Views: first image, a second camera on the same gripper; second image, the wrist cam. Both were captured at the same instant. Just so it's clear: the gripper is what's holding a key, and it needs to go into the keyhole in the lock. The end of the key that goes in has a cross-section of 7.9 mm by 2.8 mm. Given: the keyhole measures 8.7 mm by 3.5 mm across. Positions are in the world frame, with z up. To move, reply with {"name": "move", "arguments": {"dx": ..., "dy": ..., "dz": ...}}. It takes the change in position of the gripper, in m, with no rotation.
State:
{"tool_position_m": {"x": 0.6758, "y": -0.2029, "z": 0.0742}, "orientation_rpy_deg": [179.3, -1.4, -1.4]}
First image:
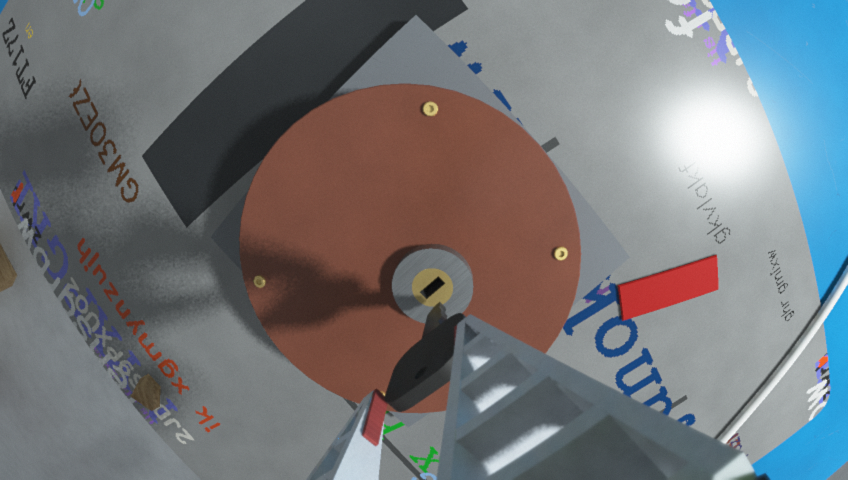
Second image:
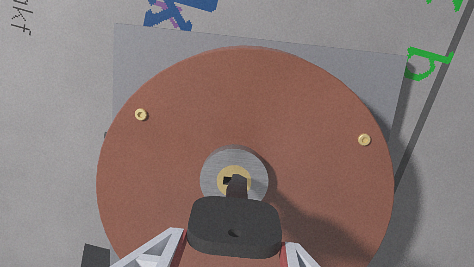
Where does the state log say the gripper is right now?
{"x": 0.6758, "y": -0.2029, "z": 0.0742}

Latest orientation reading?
[179.3, -1.4, -1.4]

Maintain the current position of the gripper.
{"name": "move", "arguments": {"dx": 0.0000, "dy": 0.0000, "dz": 0.0000}}
